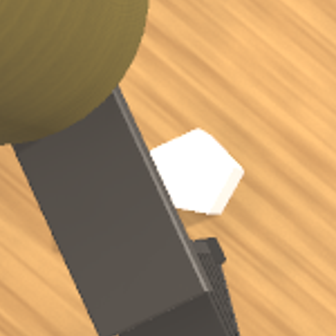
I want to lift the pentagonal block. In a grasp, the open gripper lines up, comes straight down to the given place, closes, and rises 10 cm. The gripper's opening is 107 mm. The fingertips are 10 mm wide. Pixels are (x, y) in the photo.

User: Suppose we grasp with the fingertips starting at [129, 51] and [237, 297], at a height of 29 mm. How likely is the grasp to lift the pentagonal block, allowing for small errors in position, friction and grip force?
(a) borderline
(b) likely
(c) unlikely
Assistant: a
